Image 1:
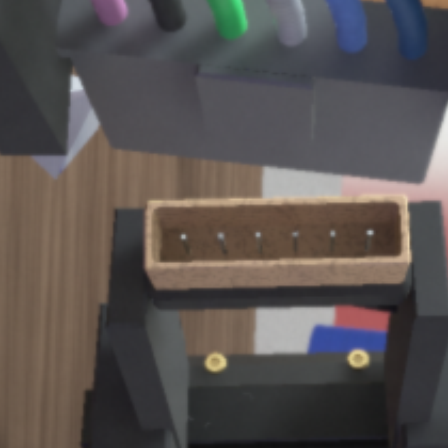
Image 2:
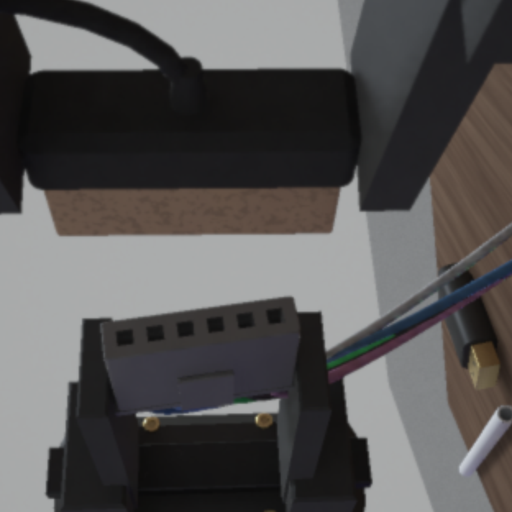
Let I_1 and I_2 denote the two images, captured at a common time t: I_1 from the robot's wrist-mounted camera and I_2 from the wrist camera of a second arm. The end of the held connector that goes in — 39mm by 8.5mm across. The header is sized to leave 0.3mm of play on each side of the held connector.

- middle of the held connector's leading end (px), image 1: (270, 135)
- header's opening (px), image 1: (276, 231)
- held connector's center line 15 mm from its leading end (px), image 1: (266, 85)
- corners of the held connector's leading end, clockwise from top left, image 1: (120, 86), (430, 121), (424, 185), (108, 149)
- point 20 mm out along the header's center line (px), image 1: (273, 191)
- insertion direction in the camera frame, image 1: [0.00, 0.29, 0.96]
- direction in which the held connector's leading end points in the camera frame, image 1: [0.00, 0.29, 0.96]
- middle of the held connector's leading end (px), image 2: (200, 326)
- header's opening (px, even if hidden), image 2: (195, 205)
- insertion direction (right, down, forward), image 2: [0.00, -0.51, -0.86]
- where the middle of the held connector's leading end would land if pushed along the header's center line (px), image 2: (193, 205)
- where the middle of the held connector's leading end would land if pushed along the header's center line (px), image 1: (278, 231)
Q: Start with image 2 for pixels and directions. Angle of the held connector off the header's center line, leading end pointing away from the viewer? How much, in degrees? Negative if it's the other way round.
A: 0
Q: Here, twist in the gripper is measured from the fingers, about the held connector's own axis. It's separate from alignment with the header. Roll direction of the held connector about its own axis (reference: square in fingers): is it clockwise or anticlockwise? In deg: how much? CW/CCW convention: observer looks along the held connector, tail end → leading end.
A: 7° clockwise
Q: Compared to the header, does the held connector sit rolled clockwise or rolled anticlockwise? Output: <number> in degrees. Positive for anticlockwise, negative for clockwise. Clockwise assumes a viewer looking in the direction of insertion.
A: -8
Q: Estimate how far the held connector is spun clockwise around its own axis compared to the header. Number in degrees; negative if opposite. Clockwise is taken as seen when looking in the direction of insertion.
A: +8
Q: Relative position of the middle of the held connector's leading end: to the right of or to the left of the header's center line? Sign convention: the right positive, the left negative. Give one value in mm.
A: -0.3
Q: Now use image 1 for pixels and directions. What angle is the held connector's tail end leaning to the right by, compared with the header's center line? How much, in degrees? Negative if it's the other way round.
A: 0
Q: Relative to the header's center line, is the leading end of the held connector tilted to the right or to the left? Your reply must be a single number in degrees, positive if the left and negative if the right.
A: 0
